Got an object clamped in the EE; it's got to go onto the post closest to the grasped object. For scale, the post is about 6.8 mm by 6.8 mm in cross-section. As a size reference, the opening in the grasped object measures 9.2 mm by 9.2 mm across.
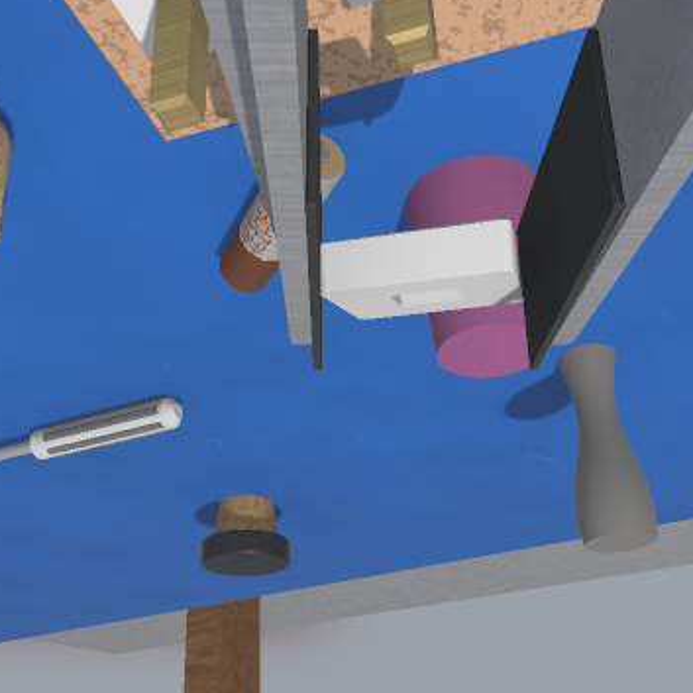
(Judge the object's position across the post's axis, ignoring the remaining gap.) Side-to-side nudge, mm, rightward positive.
1.1 mm
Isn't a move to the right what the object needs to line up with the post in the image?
Yes
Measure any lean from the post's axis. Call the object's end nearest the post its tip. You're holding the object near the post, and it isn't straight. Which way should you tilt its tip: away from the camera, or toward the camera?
away
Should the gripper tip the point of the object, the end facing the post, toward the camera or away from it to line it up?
Away from it
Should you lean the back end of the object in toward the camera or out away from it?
toward
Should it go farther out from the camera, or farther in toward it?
Farther in toward the camera, 4.3 mm.
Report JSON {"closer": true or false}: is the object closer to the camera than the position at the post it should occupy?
{"closer": false}
